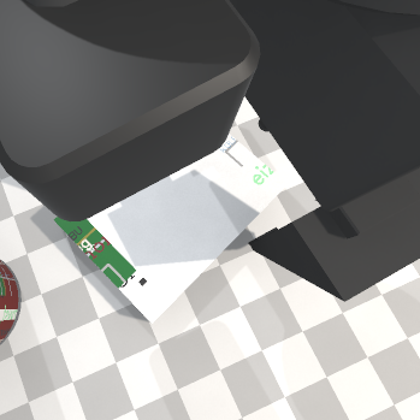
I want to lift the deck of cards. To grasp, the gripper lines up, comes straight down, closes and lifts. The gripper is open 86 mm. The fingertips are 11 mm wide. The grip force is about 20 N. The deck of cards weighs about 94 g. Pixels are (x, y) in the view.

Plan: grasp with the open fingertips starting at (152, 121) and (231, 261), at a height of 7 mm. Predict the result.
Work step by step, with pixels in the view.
Way in: clear.
The fingers overlap it by 12 mm from their tips.
Width at the pads: 72 mm
Once gripped, the pads press on it about 20° from head-on.
Weight: about 94 g
Center of mass: (169, 207), 16 mm horizontally from the middle of where it's gripped
The pads can hold that.
Answer: It's held firmly, and lifts cleanly.
